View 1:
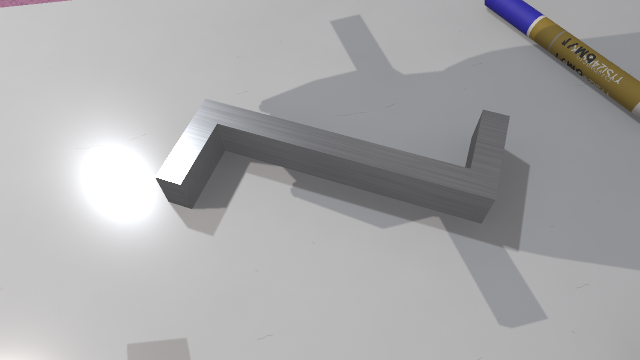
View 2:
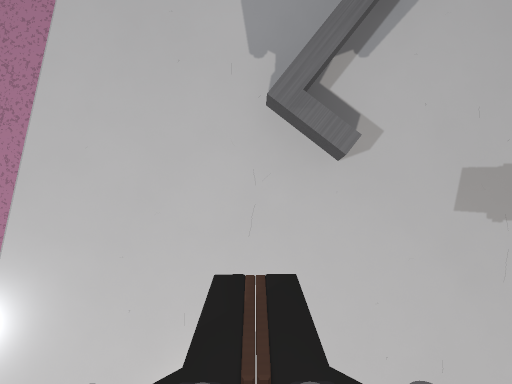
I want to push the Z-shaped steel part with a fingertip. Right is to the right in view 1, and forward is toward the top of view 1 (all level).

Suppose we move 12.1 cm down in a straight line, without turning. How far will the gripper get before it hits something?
All the way
